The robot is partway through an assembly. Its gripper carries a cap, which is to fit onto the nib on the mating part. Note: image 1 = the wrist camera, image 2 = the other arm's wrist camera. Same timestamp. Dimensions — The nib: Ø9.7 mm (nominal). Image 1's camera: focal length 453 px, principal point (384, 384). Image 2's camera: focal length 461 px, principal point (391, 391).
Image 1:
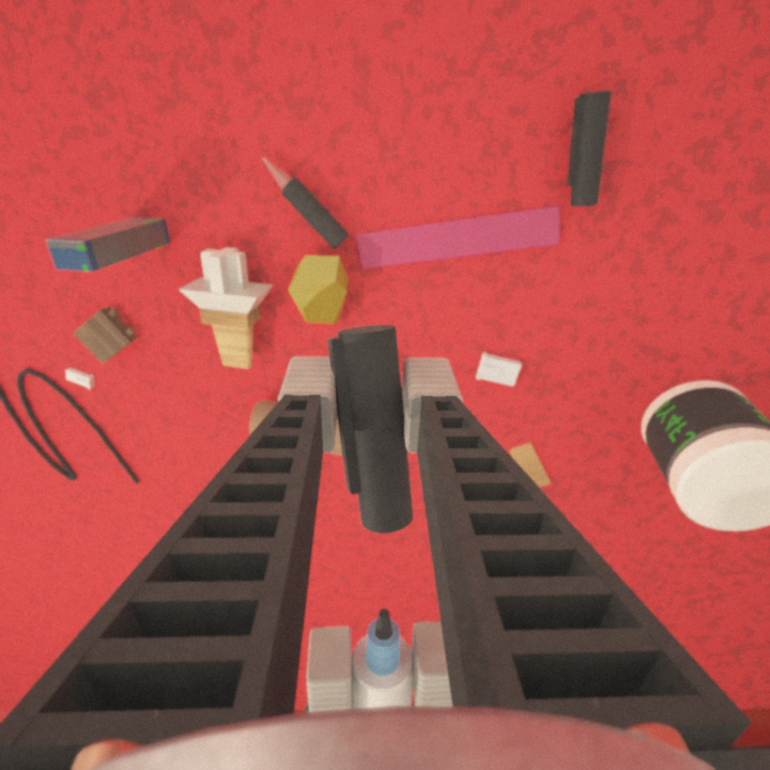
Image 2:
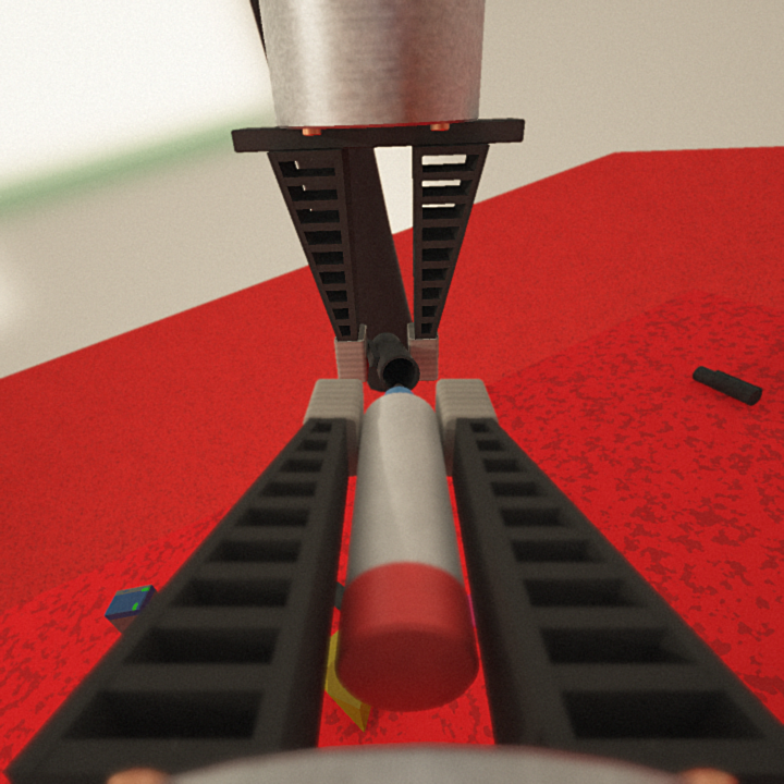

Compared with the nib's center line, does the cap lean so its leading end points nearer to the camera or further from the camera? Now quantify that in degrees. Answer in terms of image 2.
Nearer, 12°
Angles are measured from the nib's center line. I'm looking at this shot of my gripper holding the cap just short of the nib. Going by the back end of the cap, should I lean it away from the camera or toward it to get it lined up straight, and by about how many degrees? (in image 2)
Toward the camera, 12°
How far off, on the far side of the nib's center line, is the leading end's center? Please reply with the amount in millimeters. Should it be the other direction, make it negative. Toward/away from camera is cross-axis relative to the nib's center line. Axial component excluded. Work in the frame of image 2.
8
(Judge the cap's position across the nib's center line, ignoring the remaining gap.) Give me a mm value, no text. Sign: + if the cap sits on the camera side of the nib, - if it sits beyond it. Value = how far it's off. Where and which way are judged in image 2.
-8
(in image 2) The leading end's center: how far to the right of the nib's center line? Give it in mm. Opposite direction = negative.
0
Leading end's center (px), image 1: (387, 519)
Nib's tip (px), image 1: (384, 612)
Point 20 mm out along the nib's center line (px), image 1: (386, 556)
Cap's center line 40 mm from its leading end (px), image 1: (370, 366)
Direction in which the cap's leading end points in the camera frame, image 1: [0.10, 0.97, 0.24]
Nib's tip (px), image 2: (398, 388)
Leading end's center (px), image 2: (400, 375)
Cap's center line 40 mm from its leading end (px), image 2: (388, 352)
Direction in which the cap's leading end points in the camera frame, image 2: [0.11, 0.27, -0.96]
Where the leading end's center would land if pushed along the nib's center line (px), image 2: (401, 413)
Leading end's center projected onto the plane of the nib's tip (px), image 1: (384, 588)
